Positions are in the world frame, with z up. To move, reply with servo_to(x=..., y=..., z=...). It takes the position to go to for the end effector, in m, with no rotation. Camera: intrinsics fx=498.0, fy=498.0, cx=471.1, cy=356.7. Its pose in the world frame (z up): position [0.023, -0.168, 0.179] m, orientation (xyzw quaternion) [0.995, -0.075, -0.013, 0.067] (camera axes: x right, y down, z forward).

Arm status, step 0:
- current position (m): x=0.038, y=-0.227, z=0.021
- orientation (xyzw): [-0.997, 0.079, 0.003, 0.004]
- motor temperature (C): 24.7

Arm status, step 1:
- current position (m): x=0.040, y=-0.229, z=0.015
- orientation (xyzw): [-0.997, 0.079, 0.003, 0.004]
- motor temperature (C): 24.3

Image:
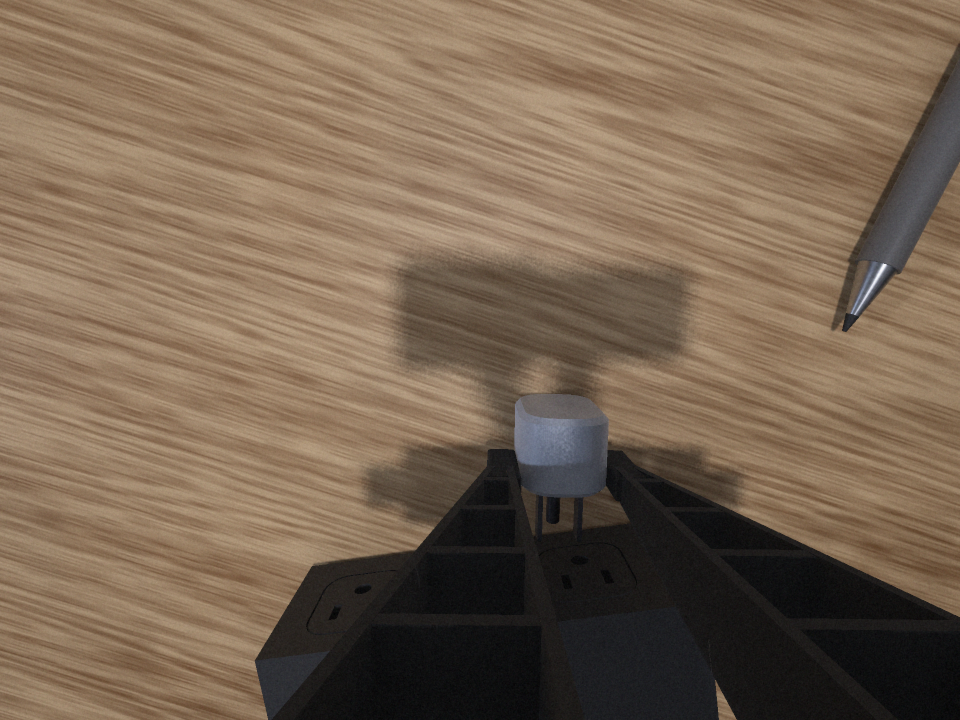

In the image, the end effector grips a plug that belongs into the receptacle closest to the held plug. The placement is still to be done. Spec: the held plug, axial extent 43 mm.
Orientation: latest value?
[-0.997, 0.079, 0.003, 0.004]

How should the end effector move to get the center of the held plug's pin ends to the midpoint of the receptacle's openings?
servo_to(x=0.047, y=-0.240, z=0.023)

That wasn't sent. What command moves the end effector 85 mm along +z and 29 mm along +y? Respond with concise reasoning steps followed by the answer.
Now at x=0.040, y=-0.229, z=0.015
Move by x=0.000, y=0.029, z=0.085
x: 0.040 + 0.000 = 0.040
y: -0.229 + 0.029 = -0.200
z: 0.015 + 0.085 = 0.100
Answer: servo_to(x=0.040, y=-0.200, z=0.100)
